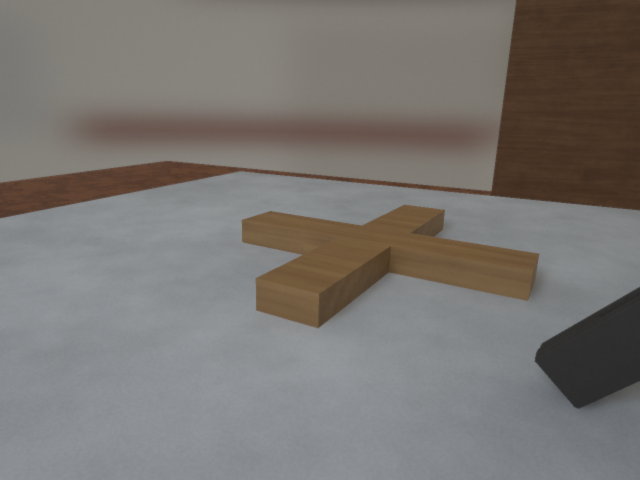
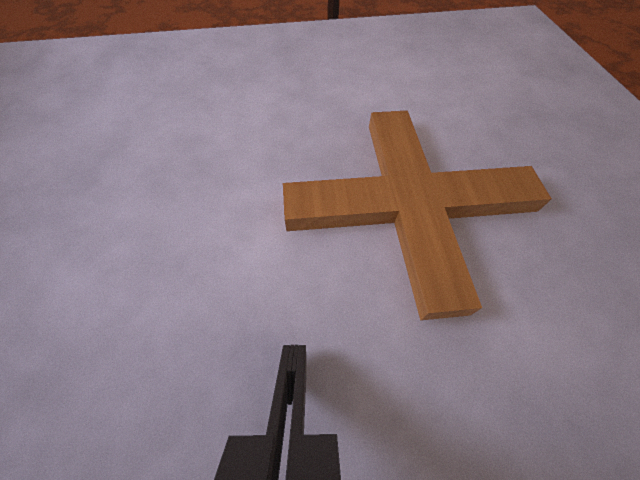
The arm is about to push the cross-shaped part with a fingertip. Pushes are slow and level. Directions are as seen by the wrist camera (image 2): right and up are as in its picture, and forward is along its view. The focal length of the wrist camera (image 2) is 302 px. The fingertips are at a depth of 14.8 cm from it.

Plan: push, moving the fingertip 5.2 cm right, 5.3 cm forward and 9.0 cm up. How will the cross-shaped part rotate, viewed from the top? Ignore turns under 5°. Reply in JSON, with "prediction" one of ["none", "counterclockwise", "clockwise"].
{"prediction": "clockwise"}
